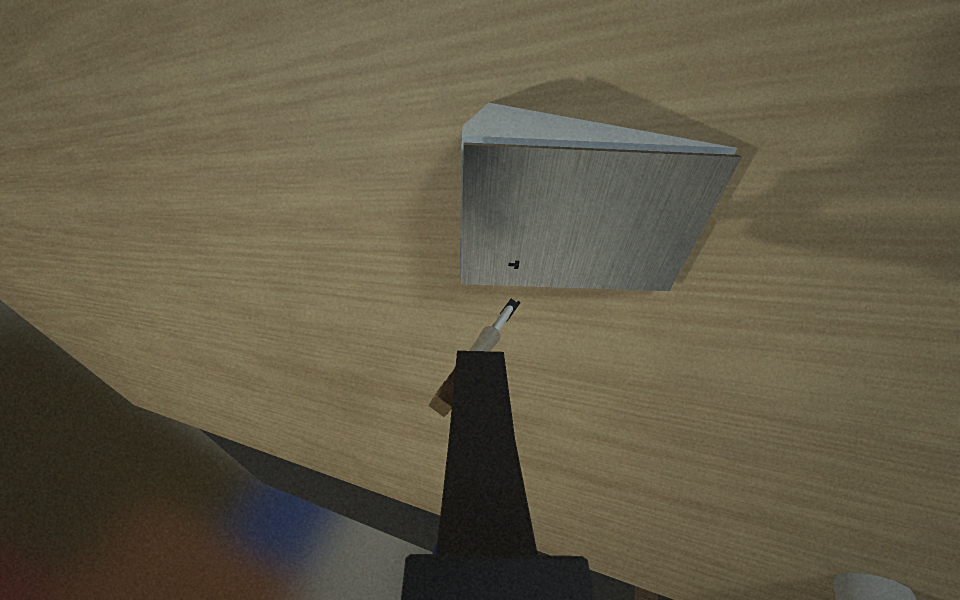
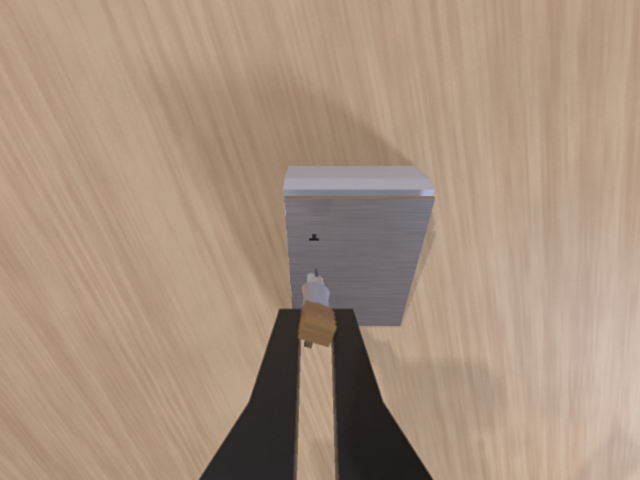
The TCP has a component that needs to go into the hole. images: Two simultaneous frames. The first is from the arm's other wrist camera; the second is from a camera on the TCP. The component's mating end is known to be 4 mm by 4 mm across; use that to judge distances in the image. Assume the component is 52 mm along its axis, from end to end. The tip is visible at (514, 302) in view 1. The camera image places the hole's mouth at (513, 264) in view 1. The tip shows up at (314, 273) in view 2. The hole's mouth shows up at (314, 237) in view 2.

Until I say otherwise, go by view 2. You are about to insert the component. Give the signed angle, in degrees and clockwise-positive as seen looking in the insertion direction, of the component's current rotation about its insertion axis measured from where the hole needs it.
+19°

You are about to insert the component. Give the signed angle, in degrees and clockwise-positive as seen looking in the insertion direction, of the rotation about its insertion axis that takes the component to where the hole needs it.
-19°

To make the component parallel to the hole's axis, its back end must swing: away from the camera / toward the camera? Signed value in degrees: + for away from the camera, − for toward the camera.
+29

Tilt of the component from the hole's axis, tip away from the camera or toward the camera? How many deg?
Away, 29 deg

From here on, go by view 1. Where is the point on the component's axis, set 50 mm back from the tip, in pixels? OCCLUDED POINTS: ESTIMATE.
(442, 402)

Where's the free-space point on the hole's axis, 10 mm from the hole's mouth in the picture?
(515, 280)

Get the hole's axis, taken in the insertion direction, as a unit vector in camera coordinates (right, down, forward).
[0.00, -0.70, 0.71]

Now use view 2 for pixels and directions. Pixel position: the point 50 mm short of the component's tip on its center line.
(317, 331)

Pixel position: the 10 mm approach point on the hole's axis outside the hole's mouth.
(314, 253)

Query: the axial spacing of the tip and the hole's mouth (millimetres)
23 mm

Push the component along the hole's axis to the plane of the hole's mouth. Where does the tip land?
(315, 235)

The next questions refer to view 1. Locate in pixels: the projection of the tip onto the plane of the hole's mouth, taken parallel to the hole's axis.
(511, 263)

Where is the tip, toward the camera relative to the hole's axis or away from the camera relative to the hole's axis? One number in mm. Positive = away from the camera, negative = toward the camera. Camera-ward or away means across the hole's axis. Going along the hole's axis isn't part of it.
-1

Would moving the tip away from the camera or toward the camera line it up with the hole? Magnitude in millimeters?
Away, 1 mm
